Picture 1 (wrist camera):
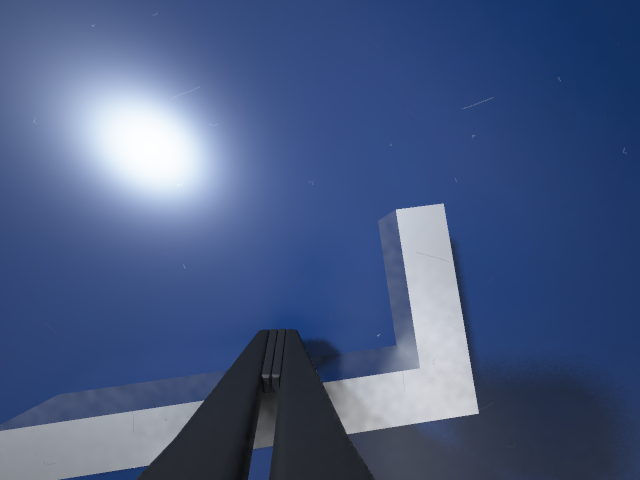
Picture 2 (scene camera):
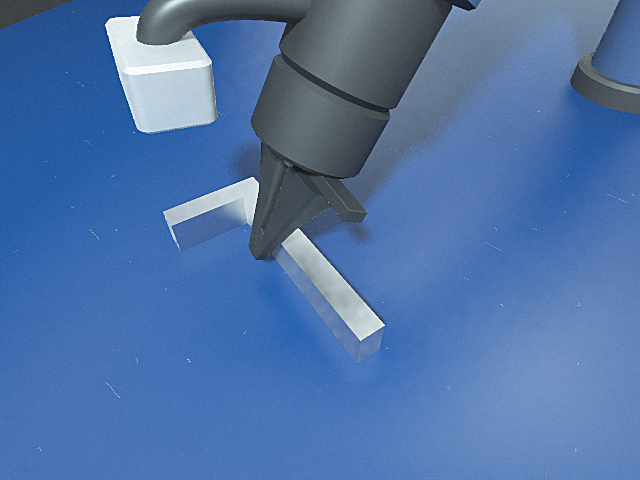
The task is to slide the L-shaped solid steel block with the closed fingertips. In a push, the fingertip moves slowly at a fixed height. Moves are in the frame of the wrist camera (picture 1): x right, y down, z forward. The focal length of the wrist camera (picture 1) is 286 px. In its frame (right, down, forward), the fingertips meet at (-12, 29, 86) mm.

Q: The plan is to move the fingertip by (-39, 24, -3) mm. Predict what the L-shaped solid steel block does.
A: It slides, and turns counterclockwise by about 10° (seen from above).

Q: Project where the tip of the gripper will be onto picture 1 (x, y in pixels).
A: (141, 423)

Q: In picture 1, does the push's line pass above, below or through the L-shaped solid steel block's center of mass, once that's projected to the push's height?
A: Above it

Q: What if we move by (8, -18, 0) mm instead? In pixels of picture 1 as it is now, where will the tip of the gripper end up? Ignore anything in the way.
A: (305, 276)

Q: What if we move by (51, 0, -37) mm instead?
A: (546, 406)

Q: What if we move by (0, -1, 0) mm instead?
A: (278, 333)

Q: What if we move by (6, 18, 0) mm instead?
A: (298, 395)
